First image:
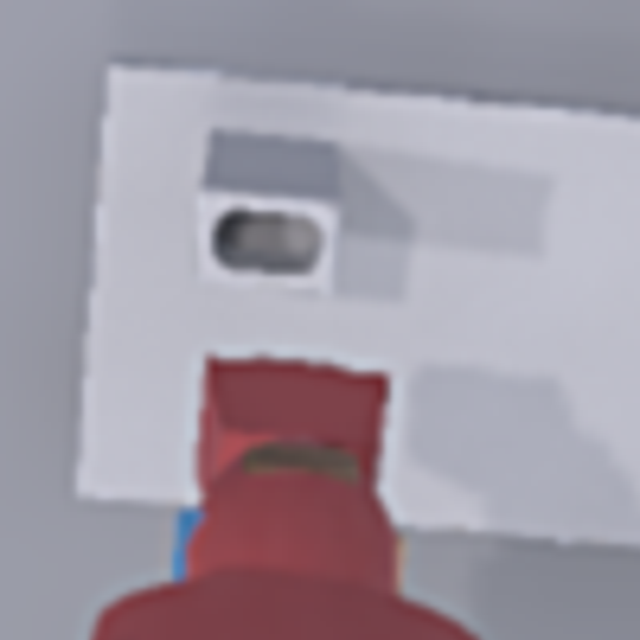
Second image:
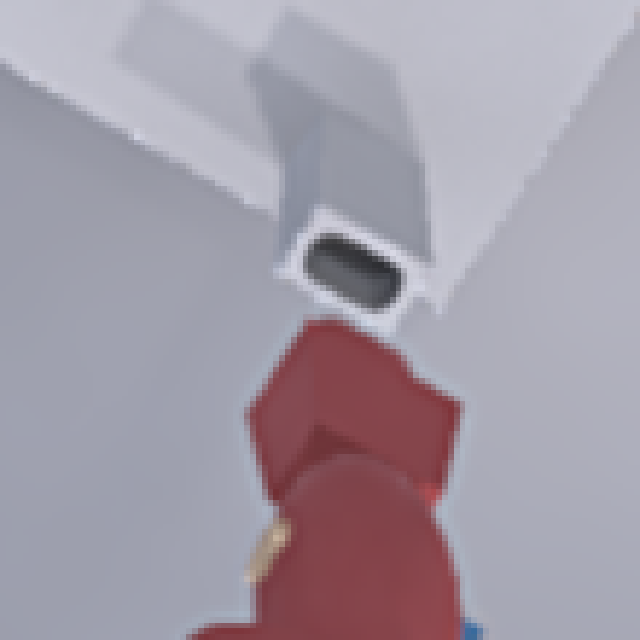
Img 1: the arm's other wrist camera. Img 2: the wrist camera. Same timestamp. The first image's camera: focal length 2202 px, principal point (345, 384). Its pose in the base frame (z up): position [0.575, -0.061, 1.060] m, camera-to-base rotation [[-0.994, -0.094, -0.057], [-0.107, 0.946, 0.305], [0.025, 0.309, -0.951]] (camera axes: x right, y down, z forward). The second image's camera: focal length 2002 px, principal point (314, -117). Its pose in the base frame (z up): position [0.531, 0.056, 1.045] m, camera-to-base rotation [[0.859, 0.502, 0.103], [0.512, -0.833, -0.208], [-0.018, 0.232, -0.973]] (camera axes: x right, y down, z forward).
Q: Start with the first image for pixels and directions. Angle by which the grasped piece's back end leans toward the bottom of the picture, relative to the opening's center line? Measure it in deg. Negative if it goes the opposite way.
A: 0
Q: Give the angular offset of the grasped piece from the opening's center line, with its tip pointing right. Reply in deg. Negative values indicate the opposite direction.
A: 0
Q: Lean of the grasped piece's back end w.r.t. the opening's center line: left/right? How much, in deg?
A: 0°
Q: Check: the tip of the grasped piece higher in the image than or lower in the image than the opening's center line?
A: lower
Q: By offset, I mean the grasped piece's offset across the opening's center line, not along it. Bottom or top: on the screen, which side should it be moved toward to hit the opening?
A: top
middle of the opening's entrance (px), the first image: (267, 242)
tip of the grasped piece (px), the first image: (292, 390)
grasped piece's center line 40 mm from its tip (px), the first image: (291, 600)
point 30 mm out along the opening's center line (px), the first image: (263, 340)
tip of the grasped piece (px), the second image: (353, 360)
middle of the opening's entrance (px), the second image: (353, 272)
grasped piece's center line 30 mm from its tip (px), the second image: (356, 569)
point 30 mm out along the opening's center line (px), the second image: (353, 429)
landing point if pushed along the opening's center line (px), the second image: (353, 221)
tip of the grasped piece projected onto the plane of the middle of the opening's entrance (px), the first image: (291, 292)
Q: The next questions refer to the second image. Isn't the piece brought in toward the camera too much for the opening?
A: Yes
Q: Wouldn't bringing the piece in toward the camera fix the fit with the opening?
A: No
